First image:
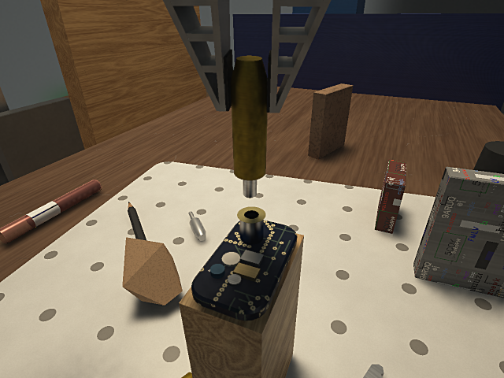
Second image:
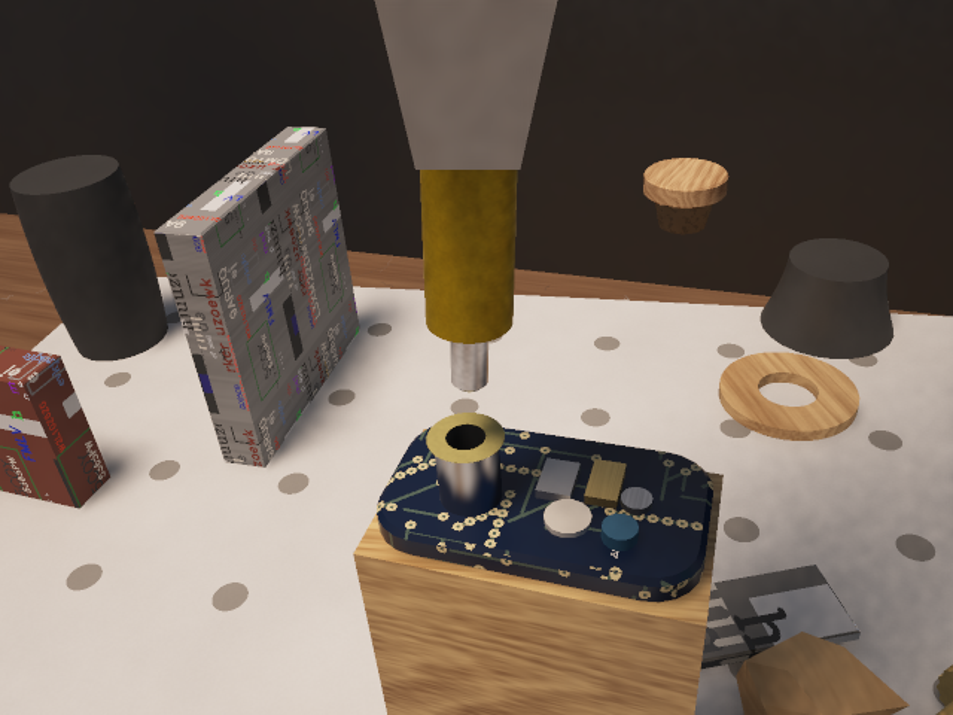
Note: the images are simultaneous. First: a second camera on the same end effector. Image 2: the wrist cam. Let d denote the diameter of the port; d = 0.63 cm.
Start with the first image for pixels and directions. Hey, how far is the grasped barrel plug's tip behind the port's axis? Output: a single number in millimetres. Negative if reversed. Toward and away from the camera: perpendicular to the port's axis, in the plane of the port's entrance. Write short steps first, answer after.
The first image: leading end at (249, 195), port at (251, 214)
The second image: leading end at (469, 384), port at (465, 437)
Let g be the gap along the axis, d the offset away from the first image's camera, and s the offset to the right in the first image
s ≈ -0.5 mm
In the first image it looks 7.7 mm out along the axis: 0.82 g + 0.57 d = 7.7
In the second image it looks 1.3 mm across the axis (right is positive): -1.0 d - 0.03 s = 1.3
Solving: g = 10.3 mm, d = -1.3 mm
Answer: -1.3

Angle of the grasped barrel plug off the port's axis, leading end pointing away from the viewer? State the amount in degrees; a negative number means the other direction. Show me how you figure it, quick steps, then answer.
If it were straight, the grasped barrel plug would be seen about 58° from end-on
It's seen about 55° from end-on
Its rear end leans 58 - 55 = 3° toward the viewer, so its leading end points away from the viewer
Answer: +3
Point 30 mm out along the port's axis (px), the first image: (250, 148)
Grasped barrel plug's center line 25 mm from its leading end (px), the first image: (249, 138)
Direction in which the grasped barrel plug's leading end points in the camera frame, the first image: [0.00, 0.83, 0.55]
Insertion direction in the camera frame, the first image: [0.01, 0.87, 0.50]
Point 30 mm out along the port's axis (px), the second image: (449, 265)
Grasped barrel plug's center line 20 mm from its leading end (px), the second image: (469, 262)
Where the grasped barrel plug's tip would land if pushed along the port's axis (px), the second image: (474, 438)
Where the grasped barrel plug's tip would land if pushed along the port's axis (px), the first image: (250, 216)

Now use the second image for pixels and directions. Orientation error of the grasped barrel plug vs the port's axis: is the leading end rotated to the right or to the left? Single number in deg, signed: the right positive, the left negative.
-4

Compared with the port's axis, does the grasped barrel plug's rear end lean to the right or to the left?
Right
